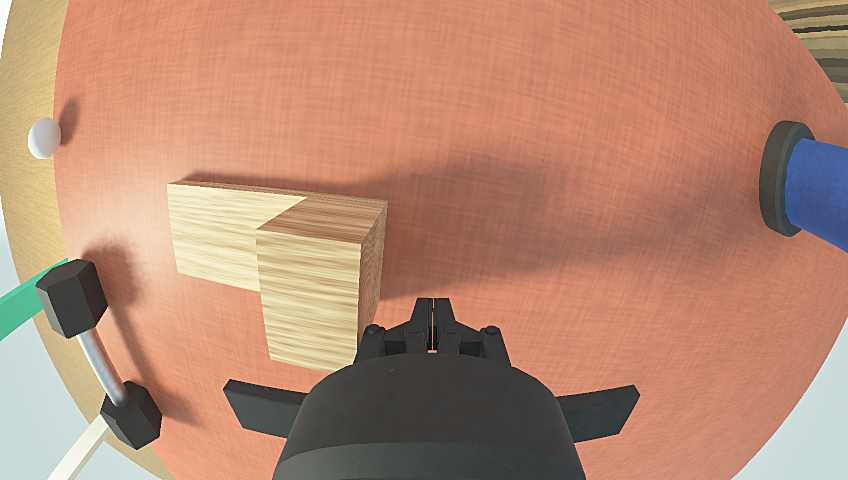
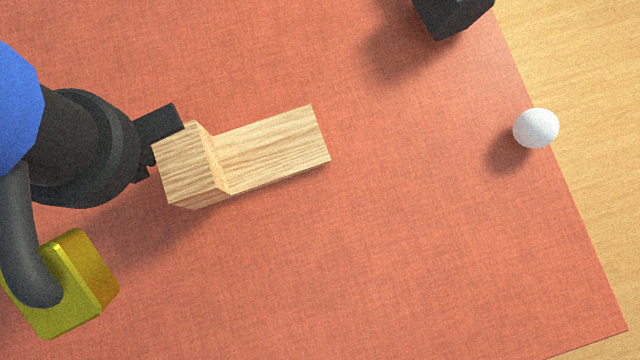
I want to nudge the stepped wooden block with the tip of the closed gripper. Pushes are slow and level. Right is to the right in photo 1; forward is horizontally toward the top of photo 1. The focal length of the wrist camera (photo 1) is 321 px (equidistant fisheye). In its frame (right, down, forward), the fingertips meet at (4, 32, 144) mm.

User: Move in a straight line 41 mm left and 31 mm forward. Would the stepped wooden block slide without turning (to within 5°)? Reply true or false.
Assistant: false

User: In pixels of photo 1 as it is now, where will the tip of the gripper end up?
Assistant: (337, 244)

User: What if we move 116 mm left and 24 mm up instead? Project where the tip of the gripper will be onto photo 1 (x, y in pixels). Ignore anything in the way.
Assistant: (191, 319)

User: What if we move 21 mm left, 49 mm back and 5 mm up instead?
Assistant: (392, 391)

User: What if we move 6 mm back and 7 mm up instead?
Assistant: (432, 329)

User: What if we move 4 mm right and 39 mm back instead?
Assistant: (439, 372)

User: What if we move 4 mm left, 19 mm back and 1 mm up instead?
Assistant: (423, 343)
